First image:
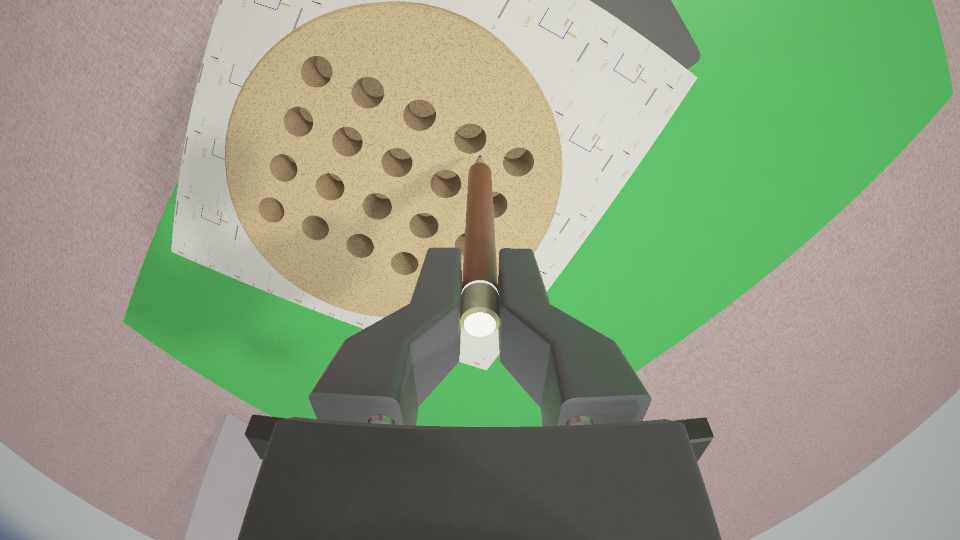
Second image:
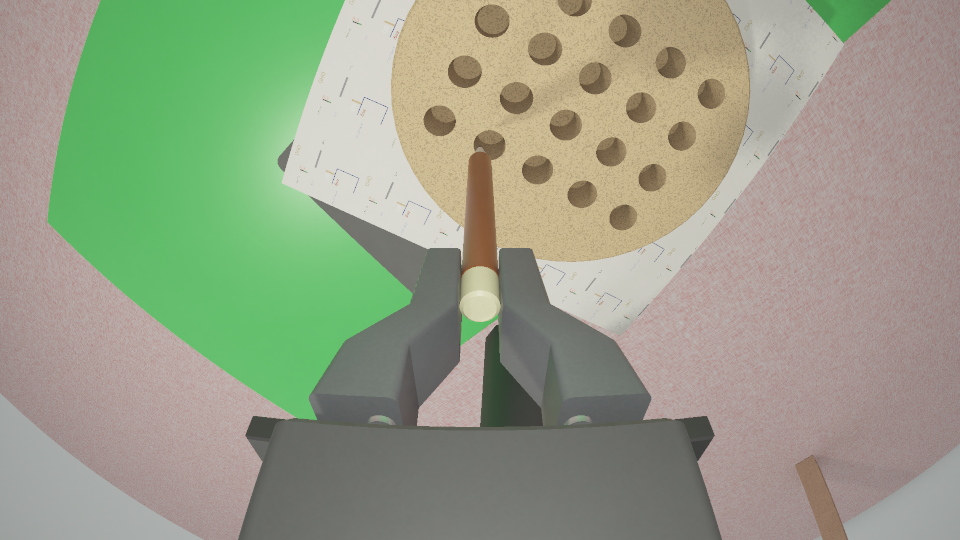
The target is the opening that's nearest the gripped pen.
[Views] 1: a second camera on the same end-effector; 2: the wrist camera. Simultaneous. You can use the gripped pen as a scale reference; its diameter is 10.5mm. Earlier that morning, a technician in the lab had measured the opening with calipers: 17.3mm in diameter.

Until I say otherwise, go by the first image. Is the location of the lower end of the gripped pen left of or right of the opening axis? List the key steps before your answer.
Leading end at (479, 156), opening at (470, 138)
Gap along the axis ≈ 15.0 mm
Pushed straight in, it lands at (478, 146)
Its miss has a component of 7.3 px right
Scale that way ≈ 1.87 px/mm
Offset = 7.3 / 1.87 = 3.9 mm
=> Right

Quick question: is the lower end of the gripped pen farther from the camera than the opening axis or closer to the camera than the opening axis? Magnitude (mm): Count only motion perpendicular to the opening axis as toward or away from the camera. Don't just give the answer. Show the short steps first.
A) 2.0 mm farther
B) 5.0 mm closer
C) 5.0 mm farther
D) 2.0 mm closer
The first image: leading end at (479, 156), opening at (470, 138)
The second image: leading end at (479, 146), opening at (489, 145)
Let g be the gap along the axis, d the offset away from the first image's camera, and s the offset to the right in the first image
s ≈ 3.9 mm
In the first image it looks 9.3 mm out along the axis: 0.31 g + 0.95 d - 0.03 s = 9.3
In the second image it looks 0.8 mm out along the axis: 0.32 g - 0.93 d + 0.18 s = 0.8
Solving: g = 14.9 mm, d = 5.0 mm
=> C

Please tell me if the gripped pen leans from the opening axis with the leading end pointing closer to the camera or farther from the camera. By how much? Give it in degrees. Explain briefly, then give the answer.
If it were straight, the gripped pen would be seen about 20° from end-on
It's seen about 20° from end-on
Its back end leans 20 - 20 = 0°
=> 0 degrees
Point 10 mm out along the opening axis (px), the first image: (470, 144)
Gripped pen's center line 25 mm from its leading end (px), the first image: (479, 174)
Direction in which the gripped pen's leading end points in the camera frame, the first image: [0.00, -0.57, 0.82]
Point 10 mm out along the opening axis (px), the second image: (489, 151)
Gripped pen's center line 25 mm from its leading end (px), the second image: (479, 163)
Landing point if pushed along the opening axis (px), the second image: (481, 137)

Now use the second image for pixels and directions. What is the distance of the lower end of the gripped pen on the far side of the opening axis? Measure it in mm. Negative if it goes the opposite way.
-4.0

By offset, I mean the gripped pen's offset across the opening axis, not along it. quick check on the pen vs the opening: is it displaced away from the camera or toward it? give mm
toward the camera, 4.0 mm

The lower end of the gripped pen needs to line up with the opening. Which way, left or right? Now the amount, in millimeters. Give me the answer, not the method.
4.9 mm right

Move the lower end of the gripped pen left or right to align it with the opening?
Right

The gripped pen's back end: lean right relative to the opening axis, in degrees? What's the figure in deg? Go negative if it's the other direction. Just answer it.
3

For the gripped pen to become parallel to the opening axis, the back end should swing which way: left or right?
Left
